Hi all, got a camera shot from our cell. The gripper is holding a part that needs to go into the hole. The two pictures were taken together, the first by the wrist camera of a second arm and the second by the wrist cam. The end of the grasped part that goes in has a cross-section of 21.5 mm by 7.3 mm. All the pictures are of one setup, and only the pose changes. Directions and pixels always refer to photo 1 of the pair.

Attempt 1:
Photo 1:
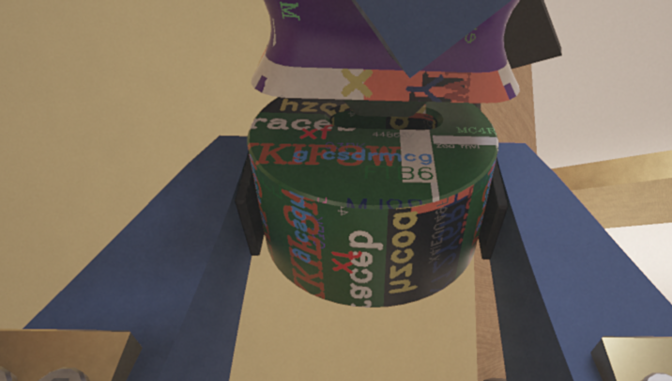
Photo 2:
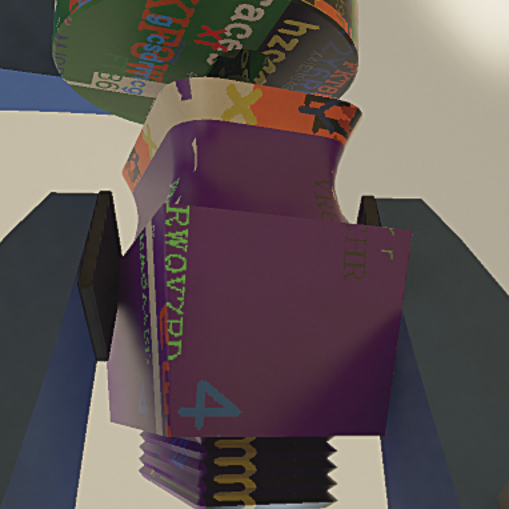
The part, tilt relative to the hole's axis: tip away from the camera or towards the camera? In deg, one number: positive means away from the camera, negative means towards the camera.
0

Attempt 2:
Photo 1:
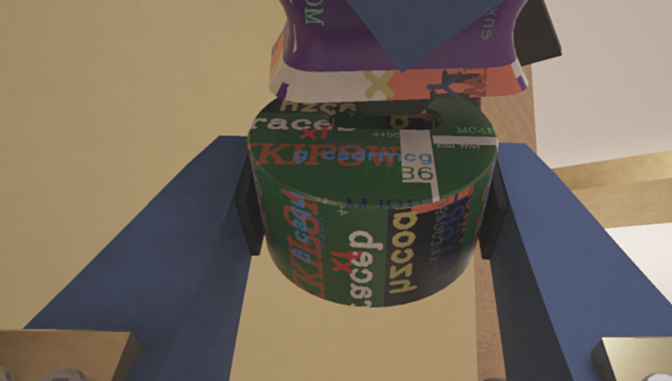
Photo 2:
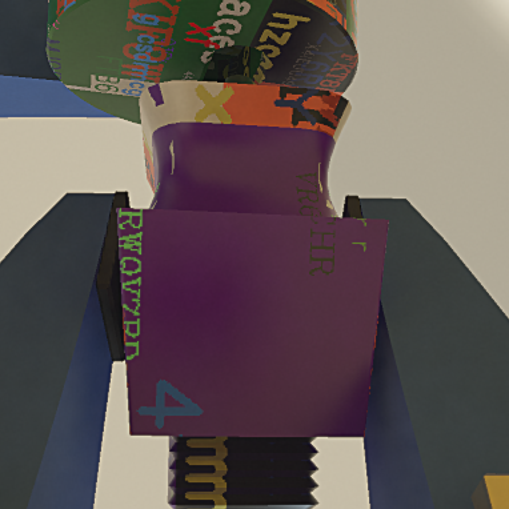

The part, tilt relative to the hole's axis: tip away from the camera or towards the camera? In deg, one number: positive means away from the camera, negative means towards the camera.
0

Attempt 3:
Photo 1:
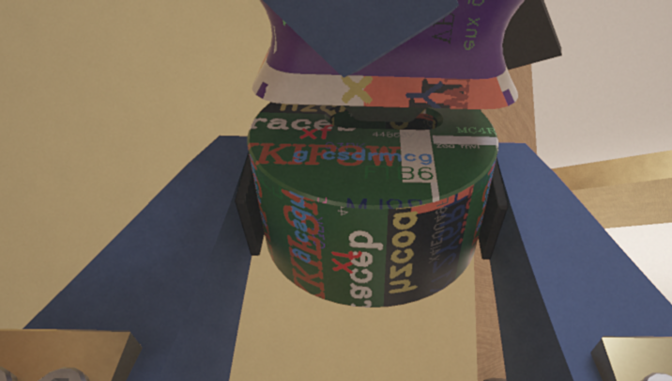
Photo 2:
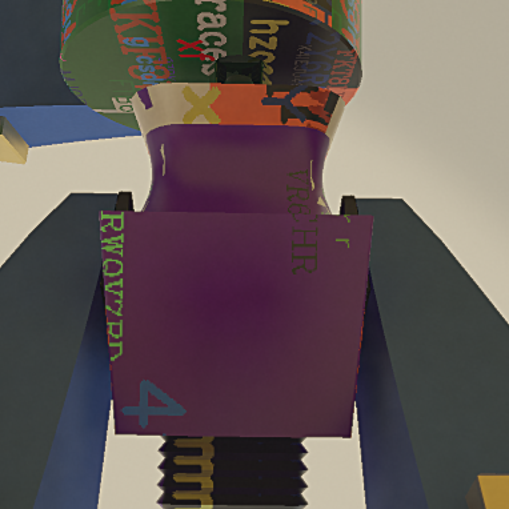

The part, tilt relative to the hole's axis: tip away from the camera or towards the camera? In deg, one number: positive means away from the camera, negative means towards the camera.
0

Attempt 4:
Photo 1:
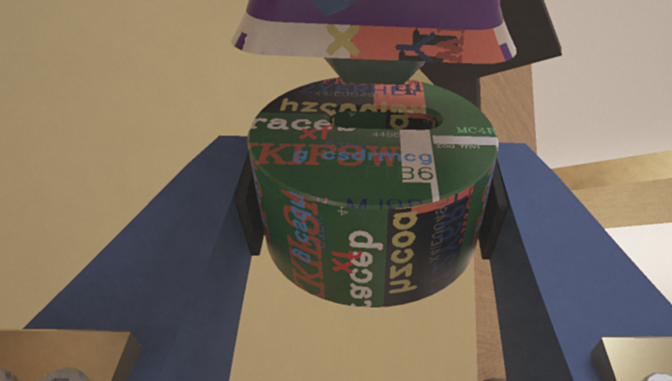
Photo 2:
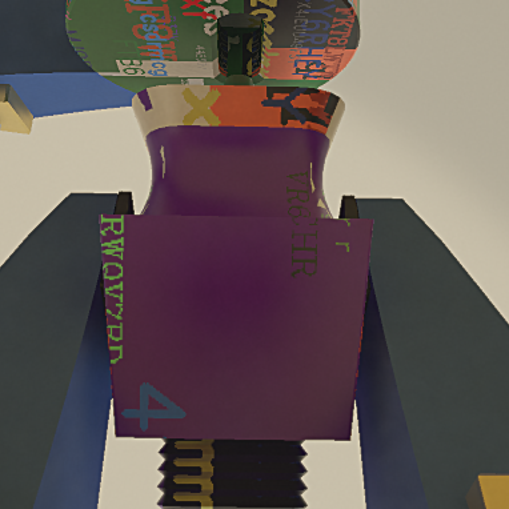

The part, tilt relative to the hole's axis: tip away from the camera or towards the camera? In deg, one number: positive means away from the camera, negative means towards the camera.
0
